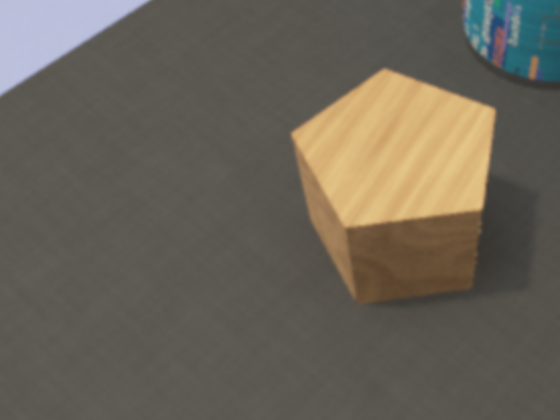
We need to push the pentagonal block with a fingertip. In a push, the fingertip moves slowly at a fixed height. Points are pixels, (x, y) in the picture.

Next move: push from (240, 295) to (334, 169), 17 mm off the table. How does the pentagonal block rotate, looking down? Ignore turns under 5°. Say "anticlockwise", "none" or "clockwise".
clockwise
